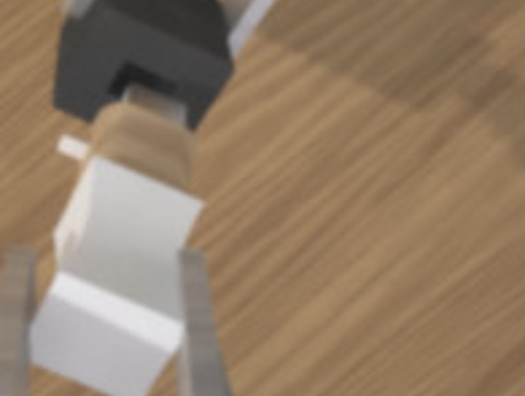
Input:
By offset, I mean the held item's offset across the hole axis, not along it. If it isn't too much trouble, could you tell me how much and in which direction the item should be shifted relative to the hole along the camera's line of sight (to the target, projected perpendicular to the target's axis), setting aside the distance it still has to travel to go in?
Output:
1.5 mm away from the camera

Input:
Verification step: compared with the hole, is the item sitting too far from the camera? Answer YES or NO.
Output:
NO

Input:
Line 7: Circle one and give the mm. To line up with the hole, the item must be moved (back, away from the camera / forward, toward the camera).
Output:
Back, away from the camera, 1.5 mm

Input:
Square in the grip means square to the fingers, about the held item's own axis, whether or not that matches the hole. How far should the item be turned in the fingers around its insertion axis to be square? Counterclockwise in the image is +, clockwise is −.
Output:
21°

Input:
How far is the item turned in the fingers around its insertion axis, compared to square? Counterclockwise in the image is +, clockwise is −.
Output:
-21°

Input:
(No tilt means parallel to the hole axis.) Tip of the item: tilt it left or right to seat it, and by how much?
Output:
Left by 9°

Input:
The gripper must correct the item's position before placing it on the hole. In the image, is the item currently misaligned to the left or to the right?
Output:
To the right

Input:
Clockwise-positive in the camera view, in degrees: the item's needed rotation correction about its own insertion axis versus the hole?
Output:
5°

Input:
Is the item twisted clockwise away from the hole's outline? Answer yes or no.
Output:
No

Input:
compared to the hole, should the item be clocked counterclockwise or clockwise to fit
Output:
clockwise
